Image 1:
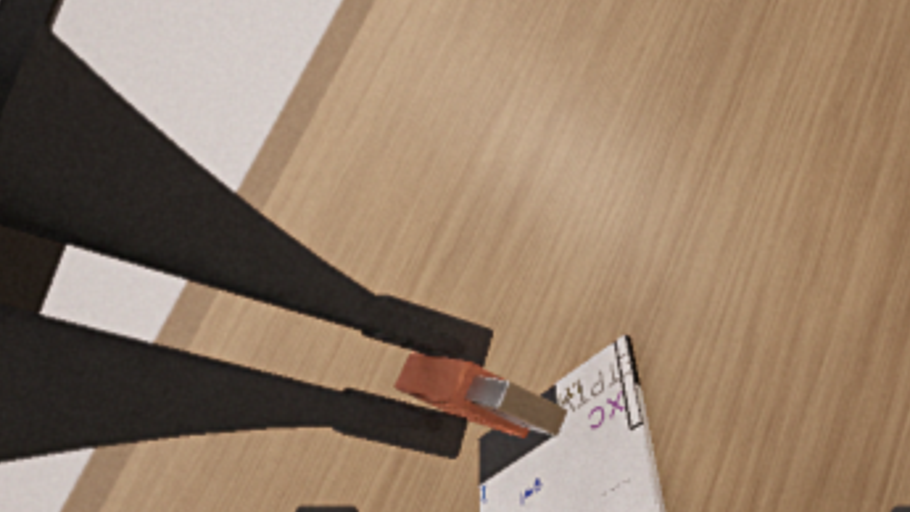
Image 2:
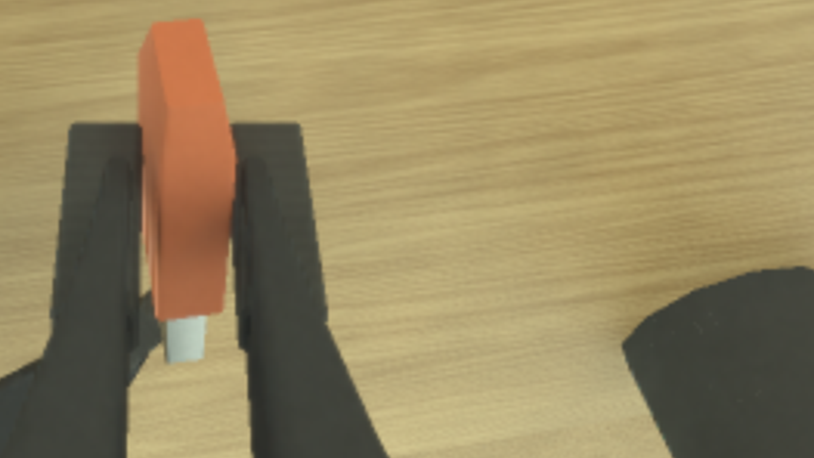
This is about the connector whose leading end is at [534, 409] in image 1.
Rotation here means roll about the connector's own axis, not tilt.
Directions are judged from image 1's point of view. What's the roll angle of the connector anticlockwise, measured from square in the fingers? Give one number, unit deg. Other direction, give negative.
-9
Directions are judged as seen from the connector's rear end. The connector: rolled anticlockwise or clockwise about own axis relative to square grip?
Anticlockwise
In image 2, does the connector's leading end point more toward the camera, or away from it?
Away
